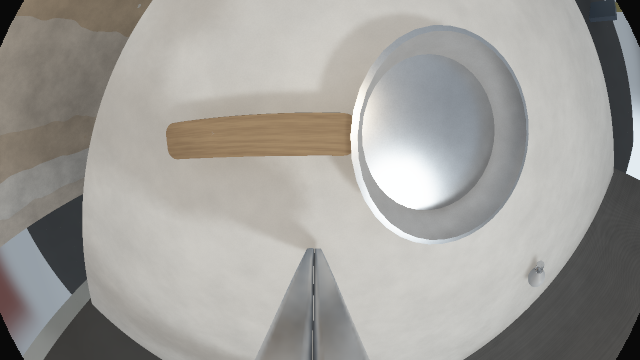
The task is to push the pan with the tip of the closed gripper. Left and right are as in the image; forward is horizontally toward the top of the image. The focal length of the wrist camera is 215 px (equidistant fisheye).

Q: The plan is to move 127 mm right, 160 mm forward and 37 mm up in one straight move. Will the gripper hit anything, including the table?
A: Yes
